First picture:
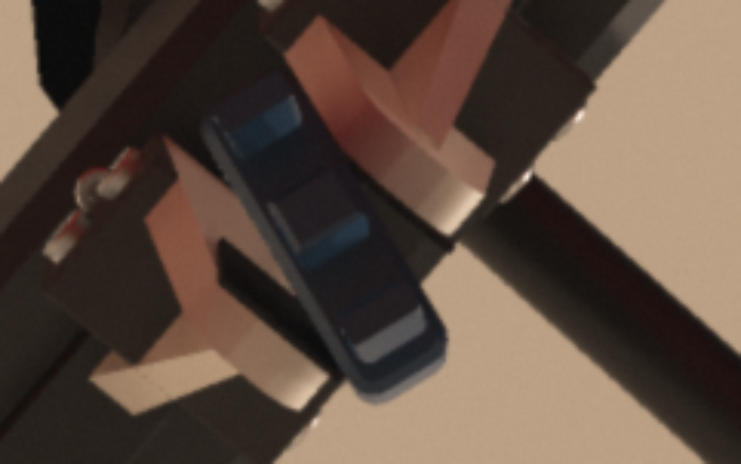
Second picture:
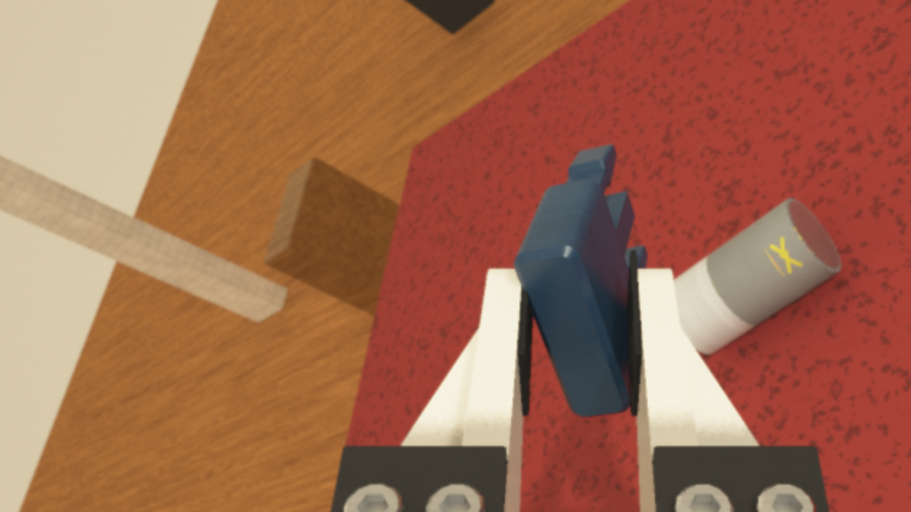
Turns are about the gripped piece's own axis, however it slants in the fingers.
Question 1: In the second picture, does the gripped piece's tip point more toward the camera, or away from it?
away

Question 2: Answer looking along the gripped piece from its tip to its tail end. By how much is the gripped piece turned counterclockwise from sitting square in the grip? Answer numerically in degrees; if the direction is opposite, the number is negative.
-17

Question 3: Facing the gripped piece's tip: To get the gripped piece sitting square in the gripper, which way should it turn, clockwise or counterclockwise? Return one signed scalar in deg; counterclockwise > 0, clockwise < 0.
17
